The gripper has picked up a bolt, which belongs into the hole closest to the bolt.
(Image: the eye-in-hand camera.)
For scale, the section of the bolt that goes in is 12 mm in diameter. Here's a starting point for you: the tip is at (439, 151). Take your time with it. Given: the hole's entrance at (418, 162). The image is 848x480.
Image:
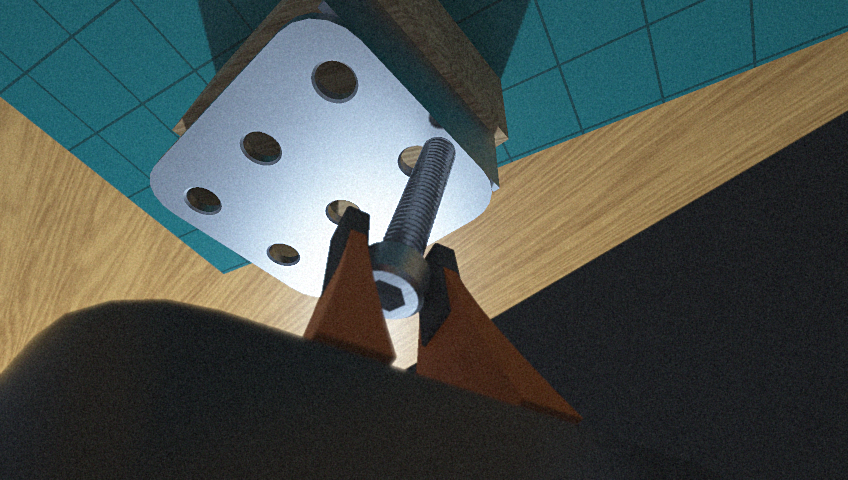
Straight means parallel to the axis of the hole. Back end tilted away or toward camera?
toward
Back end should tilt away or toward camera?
away
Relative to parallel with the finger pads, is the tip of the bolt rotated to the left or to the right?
Right
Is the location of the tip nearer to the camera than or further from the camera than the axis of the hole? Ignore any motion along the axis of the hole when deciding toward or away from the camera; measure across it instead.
Nearer
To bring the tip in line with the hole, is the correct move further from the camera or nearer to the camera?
Further
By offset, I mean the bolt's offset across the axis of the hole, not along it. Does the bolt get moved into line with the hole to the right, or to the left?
left
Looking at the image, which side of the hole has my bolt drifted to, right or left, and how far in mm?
Right, 7.3 mm
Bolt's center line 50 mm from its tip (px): (404, 243)
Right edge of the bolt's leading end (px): (455, 154)
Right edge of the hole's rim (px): (436, 164)
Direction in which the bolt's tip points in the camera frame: [0.21, -0.63, 0.75]
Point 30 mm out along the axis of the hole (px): (412, 218)
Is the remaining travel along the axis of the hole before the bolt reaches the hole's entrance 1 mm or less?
No
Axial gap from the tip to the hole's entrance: 5.1 mm
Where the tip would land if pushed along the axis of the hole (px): (439, 143)
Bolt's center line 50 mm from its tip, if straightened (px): (434, 258)
